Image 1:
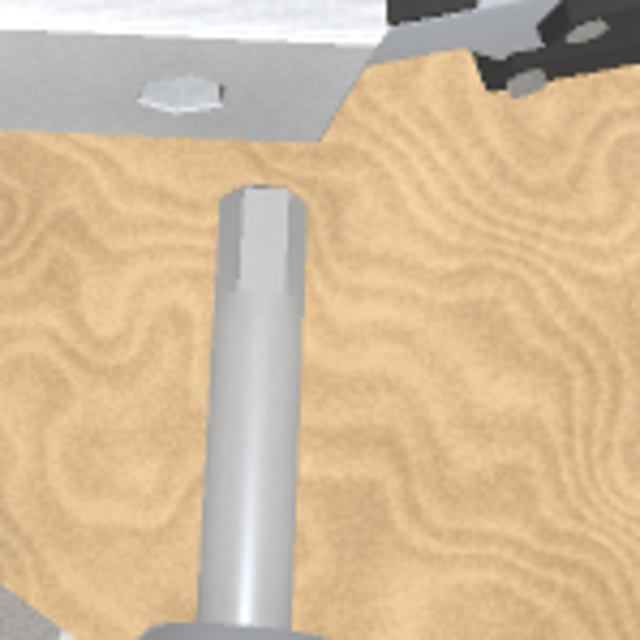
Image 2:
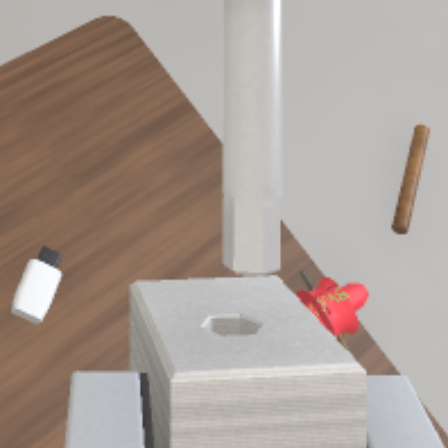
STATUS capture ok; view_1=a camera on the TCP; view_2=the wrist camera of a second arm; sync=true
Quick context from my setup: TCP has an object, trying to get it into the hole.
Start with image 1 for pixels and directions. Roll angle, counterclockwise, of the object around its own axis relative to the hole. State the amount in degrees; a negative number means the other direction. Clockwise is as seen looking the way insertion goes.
-23
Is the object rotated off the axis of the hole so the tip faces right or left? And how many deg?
right, 4°
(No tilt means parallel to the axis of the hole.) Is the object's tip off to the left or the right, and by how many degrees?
The right, 4°
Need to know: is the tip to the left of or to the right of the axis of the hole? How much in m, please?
right, 0.0071 m
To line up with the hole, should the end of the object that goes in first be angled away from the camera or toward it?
toward
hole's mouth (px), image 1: [183, 95]
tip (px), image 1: [264, 197]
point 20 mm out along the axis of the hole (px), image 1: [184, 305]
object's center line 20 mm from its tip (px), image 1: [253, 415]
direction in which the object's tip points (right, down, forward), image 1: [0.10, -0.93, 0.34]
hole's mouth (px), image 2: [231, 324]
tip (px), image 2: [251, 269]
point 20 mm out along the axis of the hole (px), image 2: [231, 183]
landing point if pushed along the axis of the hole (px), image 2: [251, 343]
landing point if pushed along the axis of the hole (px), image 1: [262, 94]
